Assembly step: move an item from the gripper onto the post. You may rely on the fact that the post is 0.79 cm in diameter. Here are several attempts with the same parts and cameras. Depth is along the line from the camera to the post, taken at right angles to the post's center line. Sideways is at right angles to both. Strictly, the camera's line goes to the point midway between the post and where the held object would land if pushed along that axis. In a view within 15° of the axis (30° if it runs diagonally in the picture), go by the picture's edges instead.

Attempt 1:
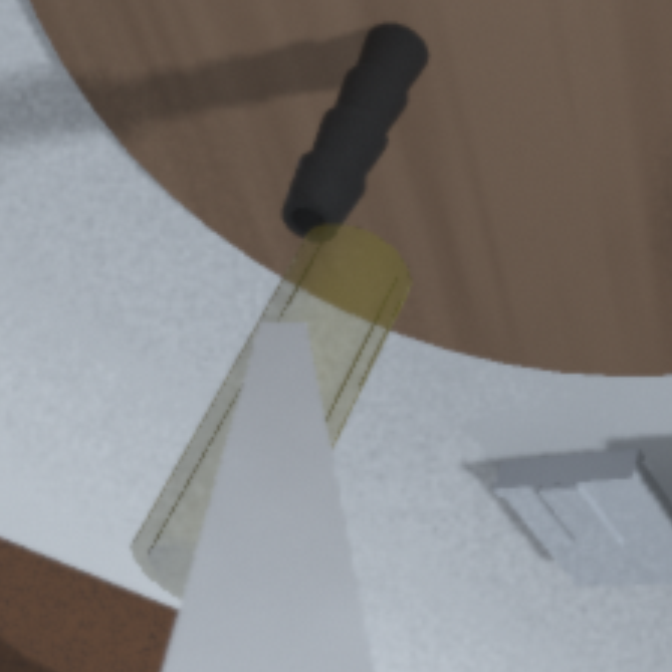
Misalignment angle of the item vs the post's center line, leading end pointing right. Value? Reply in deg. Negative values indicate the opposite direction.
2
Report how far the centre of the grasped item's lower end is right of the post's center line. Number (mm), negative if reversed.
6.2
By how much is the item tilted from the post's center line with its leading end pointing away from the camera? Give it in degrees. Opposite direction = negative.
-1
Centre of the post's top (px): (308, 221)
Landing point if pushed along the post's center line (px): (381, 212)
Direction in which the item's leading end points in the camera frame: [0.38, -0.69, 0.62]

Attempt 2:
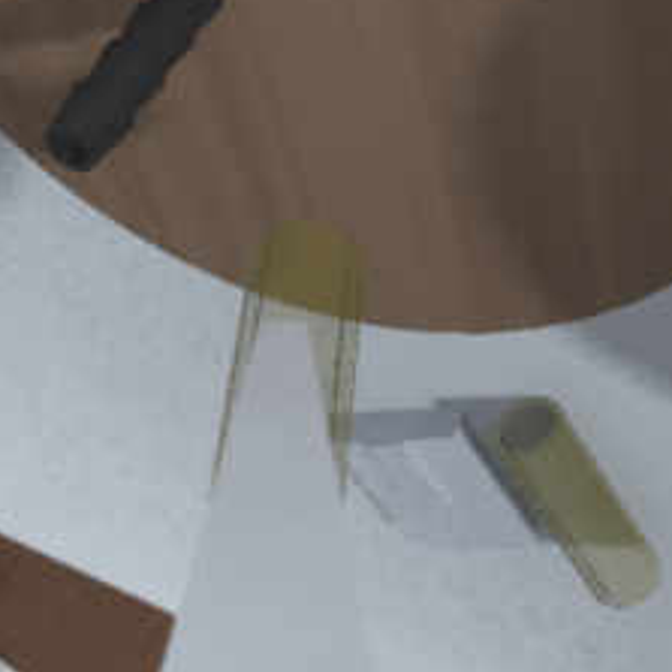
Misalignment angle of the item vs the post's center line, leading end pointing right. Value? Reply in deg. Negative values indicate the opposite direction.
-15
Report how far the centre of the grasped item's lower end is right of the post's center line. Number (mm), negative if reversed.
26.0
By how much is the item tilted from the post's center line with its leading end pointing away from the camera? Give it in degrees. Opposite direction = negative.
10
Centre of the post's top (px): (69, 150)
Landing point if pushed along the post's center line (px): (321, 236)
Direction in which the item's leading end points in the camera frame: [0.09, -0.72, 0.69]

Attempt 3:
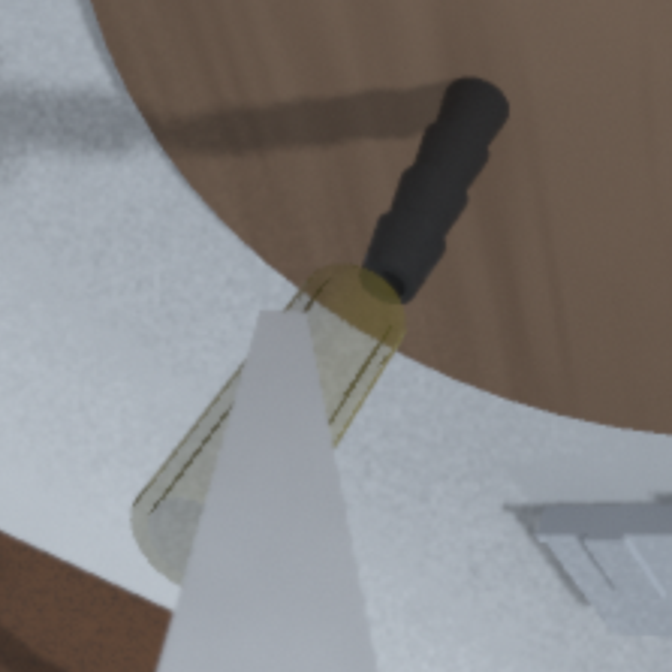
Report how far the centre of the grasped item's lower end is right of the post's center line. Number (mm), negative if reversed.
-1.8
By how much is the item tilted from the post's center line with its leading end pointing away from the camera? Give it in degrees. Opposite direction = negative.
17
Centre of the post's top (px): (387, 284)
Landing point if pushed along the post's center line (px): (370, 278)
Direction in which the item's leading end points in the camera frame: [0.36, -0.46, 0.81]

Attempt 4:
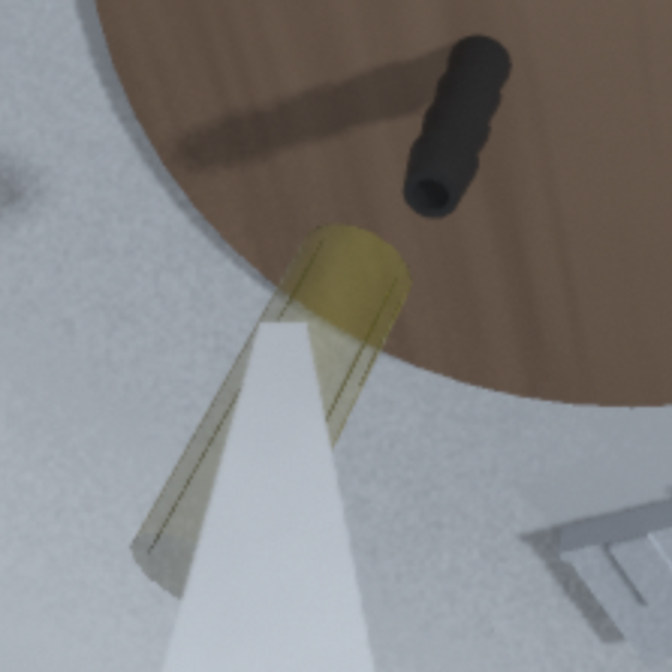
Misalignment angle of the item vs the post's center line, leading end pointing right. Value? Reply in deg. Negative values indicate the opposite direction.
4
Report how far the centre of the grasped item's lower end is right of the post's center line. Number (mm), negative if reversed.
-4.3
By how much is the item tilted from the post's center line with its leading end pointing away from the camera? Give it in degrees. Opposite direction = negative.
-12
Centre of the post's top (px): (430, 194)
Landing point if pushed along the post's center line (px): (395, 173)
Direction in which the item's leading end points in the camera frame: [0.38, -0.69, 0.62]
